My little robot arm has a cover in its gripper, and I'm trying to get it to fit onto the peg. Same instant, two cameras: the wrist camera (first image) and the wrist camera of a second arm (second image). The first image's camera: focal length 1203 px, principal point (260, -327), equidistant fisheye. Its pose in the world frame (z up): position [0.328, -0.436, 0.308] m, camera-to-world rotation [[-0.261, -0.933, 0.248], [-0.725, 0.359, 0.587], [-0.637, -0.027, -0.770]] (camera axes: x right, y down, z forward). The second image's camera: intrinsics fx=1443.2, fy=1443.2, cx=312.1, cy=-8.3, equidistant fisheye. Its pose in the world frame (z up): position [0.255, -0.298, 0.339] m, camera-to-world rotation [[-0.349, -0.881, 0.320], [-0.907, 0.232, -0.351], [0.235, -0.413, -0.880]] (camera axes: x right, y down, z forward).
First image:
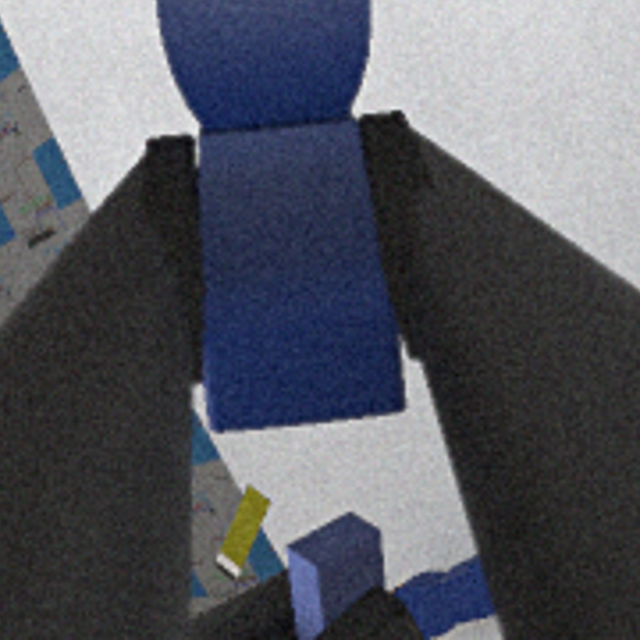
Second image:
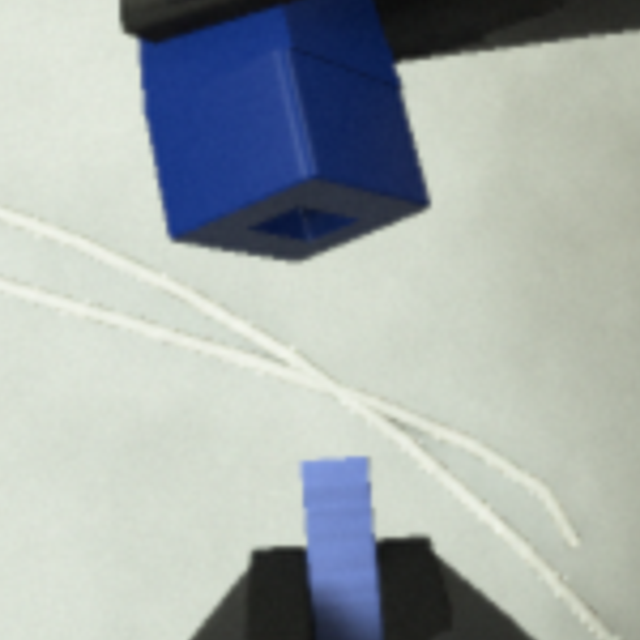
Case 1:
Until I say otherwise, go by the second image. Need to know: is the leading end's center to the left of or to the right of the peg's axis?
left

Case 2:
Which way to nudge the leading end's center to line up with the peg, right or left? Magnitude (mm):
1 mm right

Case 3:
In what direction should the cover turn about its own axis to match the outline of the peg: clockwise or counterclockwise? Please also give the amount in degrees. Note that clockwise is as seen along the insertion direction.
34 degrees counterclockwise

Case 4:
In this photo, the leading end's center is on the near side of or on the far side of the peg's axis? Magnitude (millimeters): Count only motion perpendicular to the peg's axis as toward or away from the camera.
1 mm to the near side

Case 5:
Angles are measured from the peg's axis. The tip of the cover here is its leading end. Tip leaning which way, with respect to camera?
Toward the camera.

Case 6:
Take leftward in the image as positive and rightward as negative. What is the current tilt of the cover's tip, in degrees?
-8°

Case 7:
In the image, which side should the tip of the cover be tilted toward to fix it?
Left
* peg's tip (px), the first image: (333, 538)
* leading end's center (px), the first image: (304, 396)
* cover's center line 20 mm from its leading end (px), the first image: (287, 237)
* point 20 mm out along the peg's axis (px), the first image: (320, 412)
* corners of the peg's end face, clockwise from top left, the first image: (284, 545), (350, 510), (382, 530), (316, 567)
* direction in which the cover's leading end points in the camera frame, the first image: [0.10, 0.97, -0.20]
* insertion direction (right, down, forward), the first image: [0.10, 0.99, -0.03]
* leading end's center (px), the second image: (304, 224)
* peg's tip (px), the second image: (333, 459)
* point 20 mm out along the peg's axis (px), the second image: (317, 251)
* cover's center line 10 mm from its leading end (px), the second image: (282, 128)
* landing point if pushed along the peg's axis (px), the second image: (322, 460)
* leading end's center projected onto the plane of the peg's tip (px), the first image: (320, 539)

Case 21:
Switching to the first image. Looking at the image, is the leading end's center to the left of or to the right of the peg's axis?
left

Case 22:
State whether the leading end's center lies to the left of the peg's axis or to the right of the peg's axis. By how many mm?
2 mm left
